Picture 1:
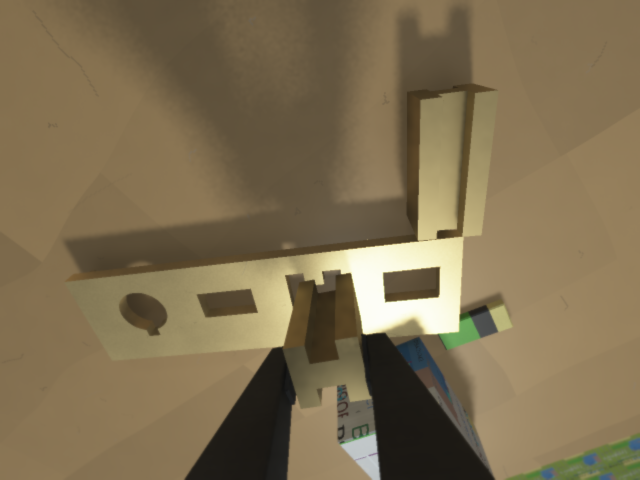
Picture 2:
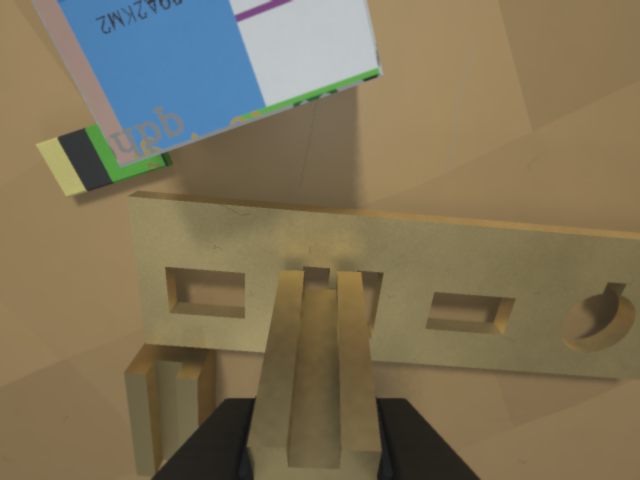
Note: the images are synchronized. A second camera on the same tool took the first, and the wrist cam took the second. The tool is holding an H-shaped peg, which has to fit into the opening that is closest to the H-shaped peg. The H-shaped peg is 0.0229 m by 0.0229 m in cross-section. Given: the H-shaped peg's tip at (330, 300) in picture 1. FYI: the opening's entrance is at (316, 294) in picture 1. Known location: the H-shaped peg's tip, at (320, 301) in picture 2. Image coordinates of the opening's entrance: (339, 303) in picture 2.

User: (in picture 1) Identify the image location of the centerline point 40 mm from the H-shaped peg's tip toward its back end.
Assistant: (328, 356)

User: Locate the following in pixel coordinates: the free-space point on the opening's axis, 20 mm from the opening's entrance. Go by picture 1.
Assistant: (314, 325)

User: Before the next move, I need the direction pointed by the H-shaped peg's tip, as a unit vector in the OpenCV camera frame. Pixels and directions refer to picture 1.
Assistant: [0.06, -0.32, 0.94]

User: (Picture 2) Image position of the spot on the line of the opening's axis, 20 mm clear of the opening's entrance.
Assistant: (343, 345)

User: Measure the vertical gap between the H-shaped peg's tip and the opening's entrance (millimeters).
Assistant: 2.6 mm

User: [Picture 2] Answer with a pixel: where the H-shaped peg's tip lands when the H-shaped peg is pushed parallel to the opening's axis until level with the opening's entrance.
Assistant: (320, 296)

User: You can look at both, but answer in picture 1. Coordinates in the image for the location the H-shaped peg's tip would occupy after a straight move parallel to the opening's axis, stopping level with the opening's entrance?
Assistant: (330, 297)

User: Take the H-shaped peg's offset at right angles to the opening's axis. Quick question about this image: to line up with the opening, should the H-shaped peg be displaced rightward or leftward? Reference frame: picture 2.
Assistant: It should be displaced rightward.

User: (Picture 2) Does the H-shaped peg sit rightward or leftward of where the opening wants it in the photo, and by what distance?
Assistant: Leftward, 5.6 mm

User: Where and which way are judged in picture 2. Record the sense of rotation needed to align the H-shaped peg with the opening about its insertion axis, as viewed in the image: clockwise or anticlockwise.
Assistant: clockwise

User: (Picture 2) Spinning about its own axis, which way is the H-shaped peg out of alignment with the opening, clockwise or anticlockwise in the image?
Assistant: It's out anticlockwise.

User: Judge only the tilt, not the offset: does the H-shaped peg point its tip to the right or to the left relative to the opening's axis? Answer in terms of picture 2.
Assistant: Right

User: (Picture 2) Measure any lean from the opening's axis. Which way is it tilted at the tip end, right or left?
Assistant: right

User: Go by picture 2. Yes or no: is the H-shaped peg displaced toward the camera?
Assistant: Yes

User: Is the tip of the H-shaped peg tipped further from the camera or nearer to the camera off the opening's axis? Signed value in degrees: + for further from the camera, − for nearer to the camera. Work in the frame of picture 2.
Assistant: -11

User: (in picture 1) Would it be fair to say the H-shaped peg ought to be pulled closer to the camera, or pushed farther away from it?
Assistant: pulled

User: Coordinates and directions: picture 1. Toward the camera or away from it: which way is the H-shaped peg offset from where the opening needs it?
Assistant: Away
